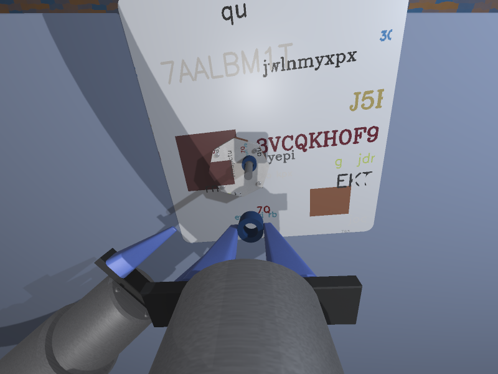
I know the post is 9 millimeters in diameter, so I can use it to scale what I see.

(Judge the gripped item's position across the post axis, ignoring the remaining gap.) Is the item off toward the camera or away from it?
away
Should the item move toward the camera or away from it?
toward
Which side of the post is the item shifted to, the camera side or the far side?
The far side, 20 mm.
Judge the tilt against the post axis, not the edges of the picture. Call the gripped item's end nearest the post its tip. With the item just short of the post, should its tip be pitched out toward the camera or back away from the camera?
Out toward the camera
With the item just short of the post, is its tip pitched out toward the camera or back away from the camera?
Back away from the camera
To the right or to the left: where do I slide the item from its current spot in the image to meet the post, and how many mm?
To the left, 5 mm
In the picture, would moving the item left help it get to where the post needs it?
Yes
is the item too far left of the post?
no
